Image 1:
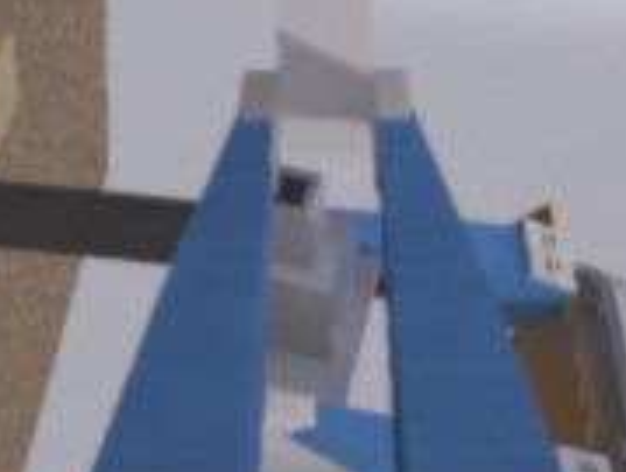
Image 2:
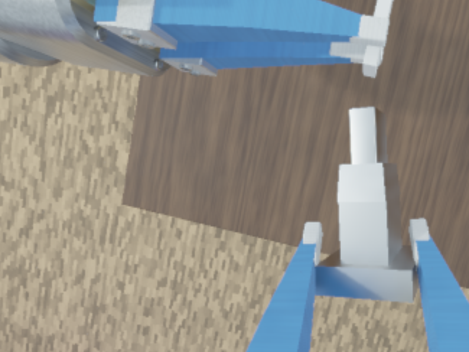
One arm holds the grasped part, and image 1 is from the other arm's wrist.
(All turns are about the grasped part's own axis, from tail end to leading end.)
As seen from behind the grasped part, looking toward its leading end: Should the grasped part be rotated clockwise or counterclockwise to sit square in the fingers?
Clockwise
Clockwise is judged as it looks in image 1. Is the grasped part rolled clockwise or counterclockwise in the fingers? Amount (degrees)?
15 degrees clockwise
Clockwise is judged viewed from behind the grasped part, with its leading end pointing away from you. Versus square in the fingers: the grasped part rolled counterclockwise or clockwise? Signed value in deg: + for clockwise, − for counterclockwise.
-15
